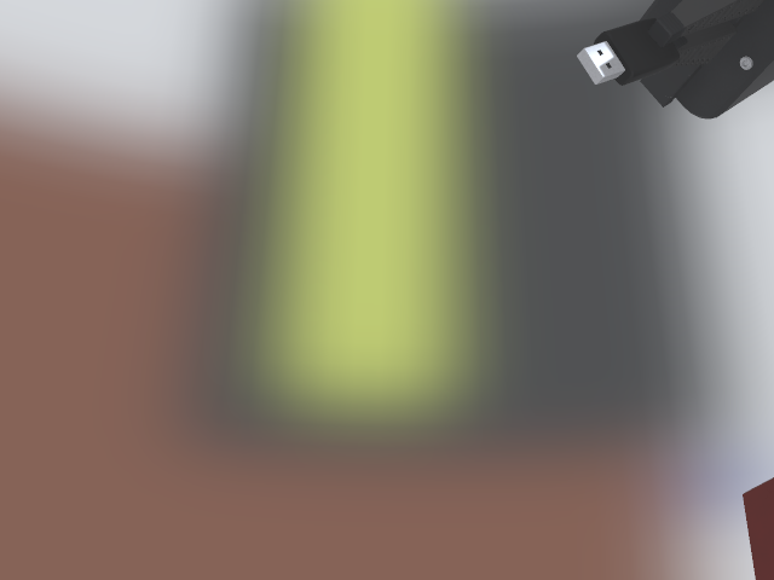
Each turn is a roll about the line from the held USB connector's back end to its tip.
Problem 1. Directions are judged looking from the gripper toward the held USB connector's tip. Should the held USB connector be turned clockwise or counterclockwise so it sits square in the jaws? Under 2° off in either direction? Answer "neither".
Clockwise
